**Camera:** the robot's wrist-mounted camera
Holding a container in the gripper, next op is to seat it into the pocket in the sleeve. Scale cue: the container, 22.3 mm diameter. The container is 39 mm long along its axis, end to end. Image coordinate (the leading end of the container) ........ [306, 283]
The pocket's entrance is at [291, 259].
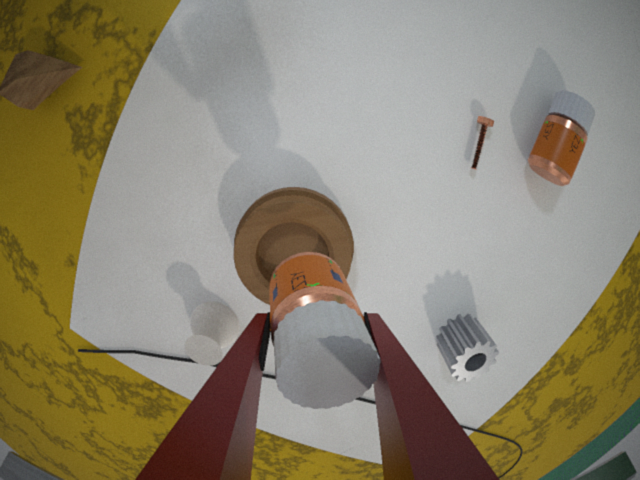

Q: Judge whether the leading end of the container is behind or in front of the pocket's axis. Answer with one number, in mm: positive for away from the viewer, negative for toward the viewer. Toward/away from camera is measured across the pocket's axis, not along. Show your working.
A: Leading end at [306, 283], pocket at [291, 259]
Gap along the axis ≈ 22.7 mm
Pushed straight in, it lands at [307, 254]
Its miss has a component of 7.1 px toward the viewer
Scale that way ≈ 2.5 px/mm
Offset = 7.1 / 2.5 = 2.8 mm
So: -2.8
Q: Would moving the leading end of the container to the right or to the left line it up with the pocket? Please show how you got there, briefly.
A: Leading end at [306, 283], pocket at [291, 259]
Gap along the axis ≈ 22.7 mm
Pushed straight in, it lands at [307, 254]
Its miss has a component of 15.1 px to the right
Scale that way ≈ 2.72 px/mm
Offset = 15.1 / 2.72 = 5.6 mm
So: Left
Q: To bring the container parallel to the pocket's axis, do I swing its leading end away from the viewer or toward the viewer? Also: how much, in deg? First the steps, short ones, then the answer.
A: Leading end at [306, 283]
30 mm back along its center line: [322, 348]
If it were straight, that would be at [304, 347]
The difference has a component of 0.6 px away from the viewer
At about 3.48 px/mm, that's 0.6 / 3.48 = 0.2 mm
Its rear end leans asin(0.2 / 30) = 0° that way
So: 0°
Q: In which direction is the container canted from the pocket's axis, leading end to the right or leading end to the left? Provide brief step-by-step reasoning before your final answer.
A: Leading end at [306, 283]
30 mm back along its center line: [322, 348]
If it were straight, that would be at [304, 347]
The difference has a component of 18.2 px to the right
At about 4.59 px/mm, that's 18.2 / 4.59 = 4.0 mm
Its rear end leans asin(4.0 / 30) = 8° that way, so its leading end points to the left
So: Left
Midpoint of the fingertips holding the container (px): [317, 319]
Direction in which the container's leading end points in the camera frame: [-0.15, -0.38, 0.91]
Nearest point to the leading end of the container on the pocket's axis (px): [287, 289]
